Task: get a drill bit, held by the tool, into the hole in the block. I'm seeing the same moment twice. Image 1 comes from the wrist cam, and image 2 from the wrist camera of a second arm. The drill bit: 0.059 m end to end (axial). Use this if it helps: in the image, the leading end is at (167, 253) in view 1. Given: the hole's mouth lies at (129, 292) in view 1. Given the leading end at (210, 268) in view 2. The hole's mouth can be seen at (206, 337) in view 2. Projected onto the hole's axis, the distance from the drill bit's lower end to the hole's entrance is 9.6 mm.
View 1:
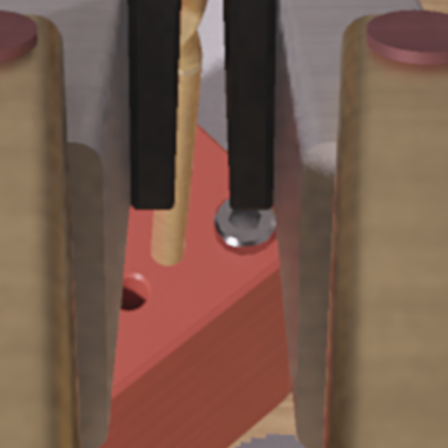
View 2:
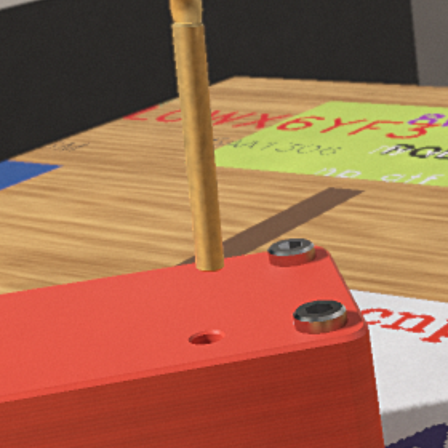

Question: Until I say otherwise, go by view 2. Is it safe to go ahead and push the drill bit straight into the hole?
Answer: No. Swing the drill bit's rear end 5.6° left, pivoting on its leading end. Move the drill bit 2.0 mm left and 3.8 mm away from the camera. Then push it straight in.
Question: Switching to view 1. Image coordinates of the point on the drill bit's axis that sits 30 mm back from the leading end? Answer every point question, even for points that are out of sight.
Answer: (186, 29)
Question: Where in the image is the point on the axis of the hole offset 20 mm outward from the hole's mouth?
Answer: (122, 174)
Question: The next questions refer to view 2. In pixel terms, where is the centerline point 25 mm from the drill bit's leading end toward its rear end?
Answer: (188, 37)
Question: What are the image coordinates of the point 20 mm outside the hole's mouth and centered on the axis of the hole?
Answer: (172, 172)
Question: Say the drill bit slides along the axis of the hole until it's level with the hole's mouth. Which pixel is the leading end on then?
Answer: (225, 346)
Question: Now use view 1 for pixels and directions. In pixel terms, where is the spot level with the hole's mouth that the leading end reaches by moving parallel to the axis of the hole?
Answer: (169, 306)
